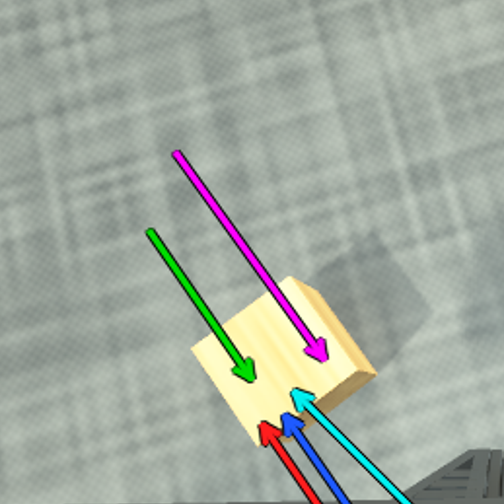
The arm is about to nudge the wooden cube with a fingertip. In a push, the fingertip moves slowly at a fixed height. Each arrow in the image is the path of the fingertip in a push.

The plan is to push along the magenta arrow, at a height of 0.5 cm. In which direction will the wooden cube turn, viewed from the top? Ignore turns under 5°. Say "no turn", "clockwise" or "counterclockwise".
clockwise
